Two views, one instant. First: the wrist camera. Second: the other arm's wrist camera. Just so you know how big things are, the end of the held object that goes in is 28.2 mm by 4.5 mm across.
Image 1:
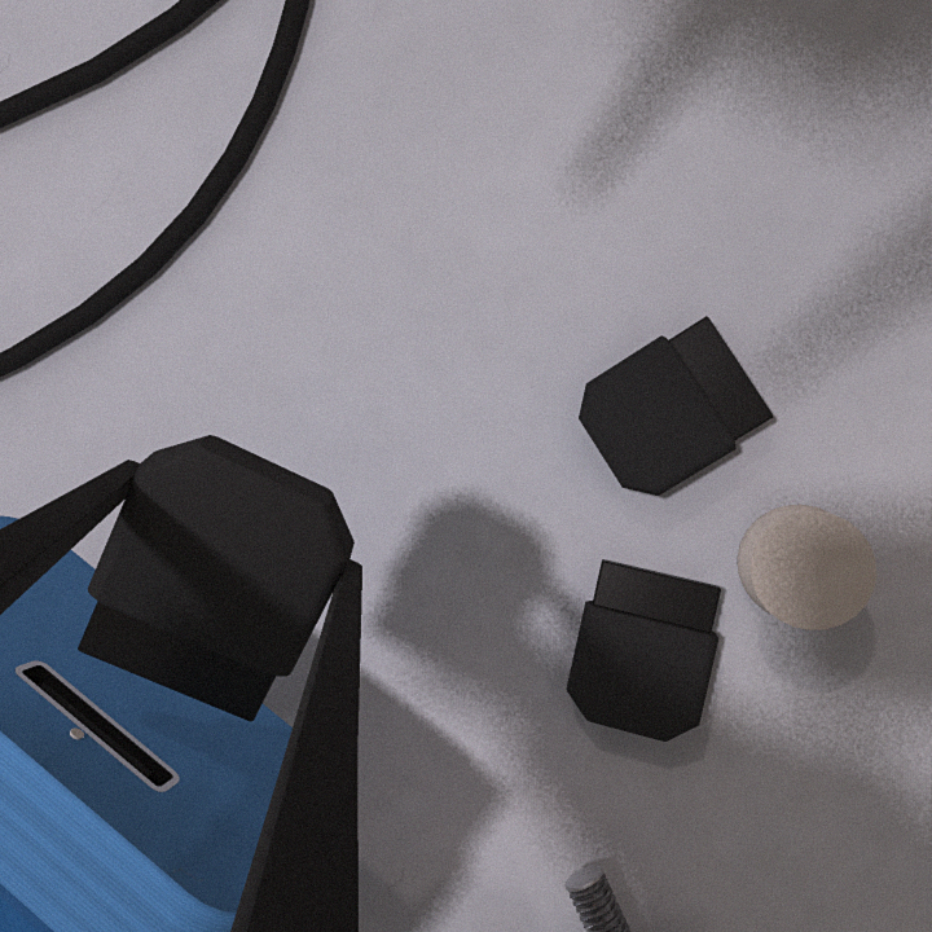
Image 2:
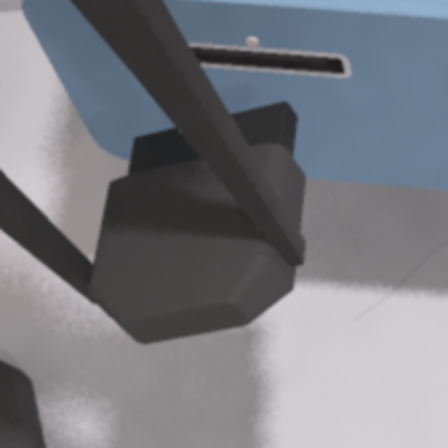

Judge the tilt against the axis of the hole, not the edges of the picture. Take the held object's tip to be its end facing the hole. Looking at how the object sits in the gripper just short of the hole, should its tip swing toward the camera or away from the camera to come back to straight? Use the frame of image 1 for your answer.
Its tip should swing 8° toward the camera.
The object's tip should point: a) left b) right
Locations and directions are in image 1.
a
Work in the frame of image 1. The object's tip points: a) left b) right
b
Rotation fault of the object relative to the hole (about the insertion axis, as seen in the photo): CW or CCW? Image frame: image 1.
CCW
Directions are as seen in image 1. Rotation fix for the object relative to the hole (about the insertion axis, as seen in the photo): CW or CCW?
CW
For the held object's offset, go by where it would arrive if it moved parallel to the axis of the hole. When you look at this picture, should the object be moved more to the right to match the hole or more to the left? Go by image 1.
left
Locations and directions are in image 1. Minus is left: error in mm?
5 mm
